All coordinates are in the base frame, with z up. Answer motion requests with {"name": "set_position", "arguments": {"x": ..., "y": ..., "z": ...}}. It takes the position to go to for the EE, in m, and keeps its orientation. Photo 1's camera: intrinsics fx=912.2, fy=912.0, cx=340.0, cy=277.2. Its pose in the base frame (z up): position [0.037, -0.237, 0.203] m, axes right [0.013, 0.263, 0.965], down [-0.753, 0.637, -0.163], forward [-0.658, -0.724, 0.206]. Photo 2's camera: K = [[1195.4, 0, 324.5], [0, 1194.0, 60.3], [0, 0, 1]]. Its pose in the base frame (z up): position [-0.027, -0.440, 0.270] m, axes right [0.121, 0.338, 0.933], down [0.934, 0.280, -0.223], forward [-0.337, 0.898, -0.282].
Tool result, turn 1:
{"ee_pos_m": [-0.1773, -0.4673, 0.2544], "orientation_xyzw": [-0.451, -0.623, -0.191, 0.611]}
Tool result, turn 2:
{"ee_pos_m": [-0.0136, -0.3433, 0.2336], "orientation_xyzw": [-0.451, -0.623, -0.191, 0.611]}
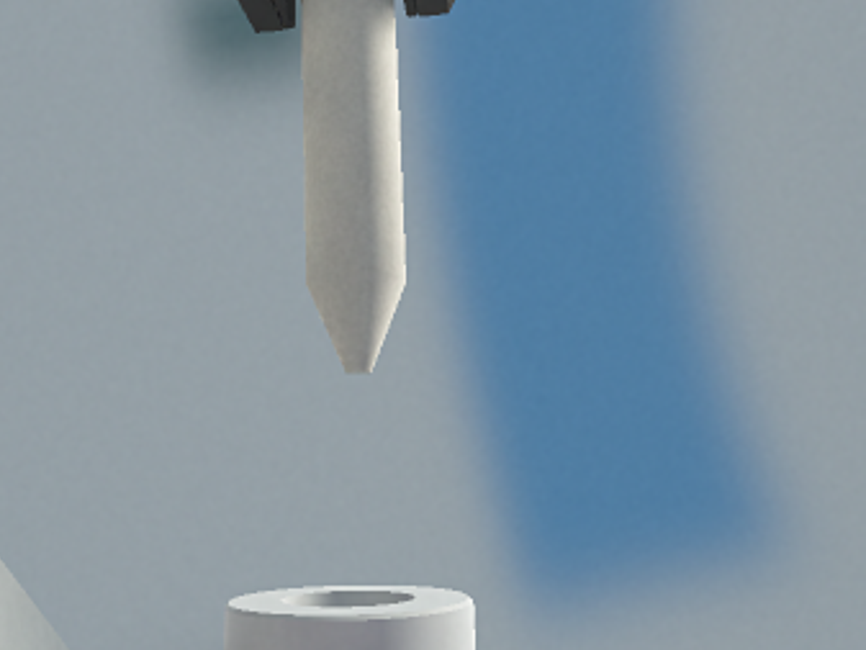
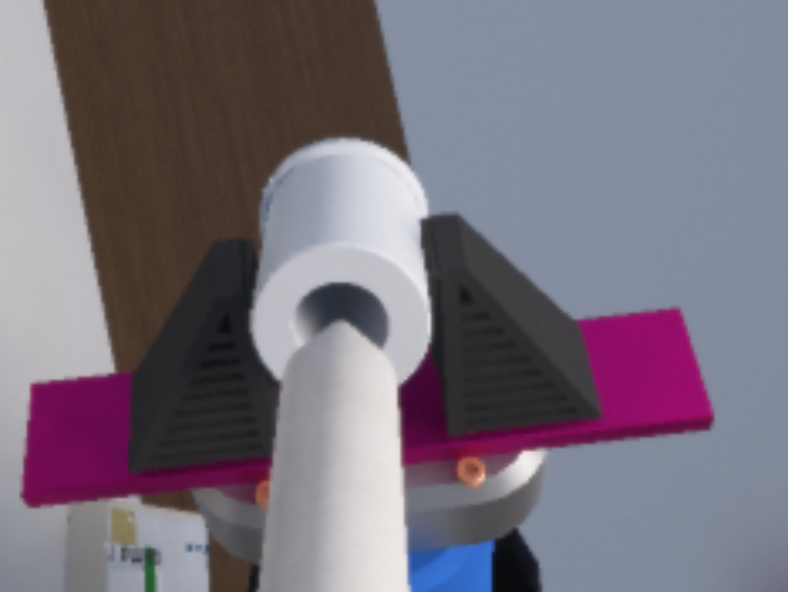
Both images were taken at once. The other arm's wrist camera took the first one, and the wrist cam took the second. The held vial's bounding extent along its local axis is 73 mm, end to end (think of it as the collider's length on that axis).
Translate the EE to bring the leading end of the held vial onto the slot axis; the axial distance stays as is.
{"name": "set_position", "arguments": {"x": -0.0036, "y": -0.3367, "z": 0.2297}}

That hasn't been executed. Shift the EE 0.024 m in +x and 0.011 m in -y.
{"name": "set_position", "arguments": {"x": 0.0104, "y": -0.3543, "z": 0.2336}}
